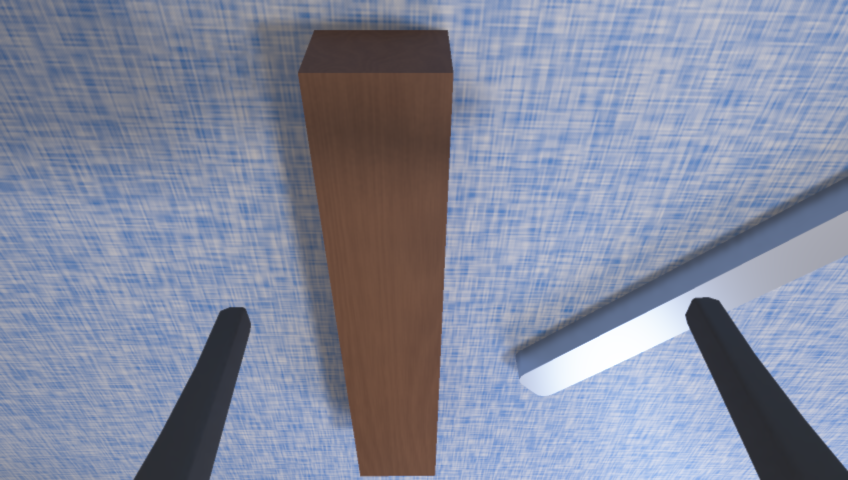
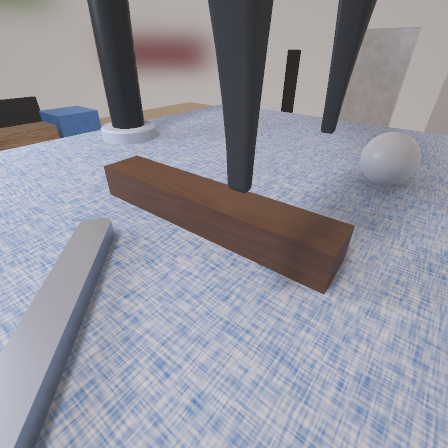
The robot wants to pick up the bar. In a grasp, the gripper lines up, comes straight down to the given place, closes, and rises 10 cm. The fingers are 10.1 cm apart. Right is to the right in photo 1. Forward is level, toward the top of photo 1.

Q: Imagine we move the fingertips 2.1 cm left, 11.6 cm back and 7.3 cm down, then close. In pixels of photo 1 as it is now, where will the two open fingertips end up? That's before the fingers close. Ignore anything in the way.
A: (292, 360) and (505, 355)

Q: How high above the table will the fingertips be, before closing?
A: 1.3 cm

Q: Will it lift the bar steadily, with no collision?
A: Yes.
